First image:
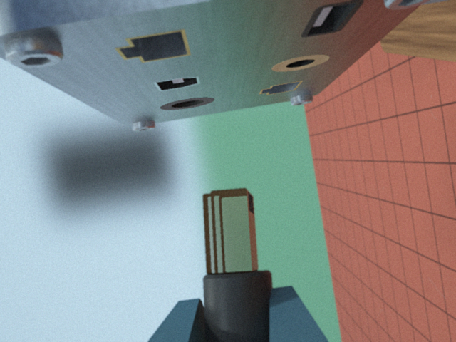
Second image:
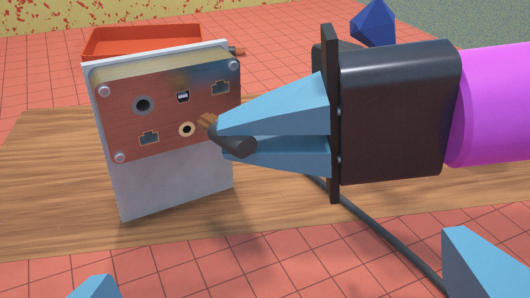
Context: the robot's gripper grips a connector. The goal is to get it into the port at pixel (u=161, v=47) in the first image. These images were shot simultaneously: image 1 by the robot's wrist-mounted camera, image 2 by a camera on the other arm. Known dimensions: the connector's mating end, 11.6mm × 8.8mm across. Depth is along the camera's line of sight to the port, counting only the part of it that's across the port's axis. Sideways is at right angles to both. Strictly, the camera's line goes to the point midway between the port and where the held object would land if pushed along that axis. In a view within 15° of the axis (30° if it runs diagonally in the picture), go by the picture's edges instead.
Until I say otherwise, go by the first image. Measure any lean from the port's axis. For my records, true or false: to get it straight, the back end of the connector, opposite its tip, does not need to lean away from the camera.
False
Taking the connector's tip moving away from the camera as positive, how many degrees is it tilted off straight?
10°
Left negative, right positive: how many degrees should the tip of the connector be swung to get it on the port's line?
-6°
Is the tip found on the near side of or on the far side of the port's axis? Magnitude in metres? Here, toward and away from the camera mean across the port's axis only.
Far side, 0.0204 m
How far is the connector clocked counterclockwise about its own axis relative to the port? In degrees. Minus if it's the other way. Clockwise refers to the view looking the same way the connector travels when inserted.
9
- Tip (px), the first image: (233,193)
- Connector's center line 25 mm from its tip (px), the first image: (241,328)
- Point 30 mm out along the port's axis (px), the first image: (194,246)
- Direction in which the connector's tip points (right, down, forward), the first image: [-0.06, -0.98, 0.18]
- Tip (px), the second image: (205,121)
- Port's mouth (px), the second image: (220,88)
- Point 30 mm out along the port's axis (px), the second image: (239,108)
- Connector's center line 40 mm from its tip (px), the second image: (241,144)
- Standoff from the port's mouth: 0.0238 m
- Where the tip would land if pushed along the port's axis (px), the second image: (192,104)
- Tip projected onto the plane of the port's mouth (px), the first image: (212,71)
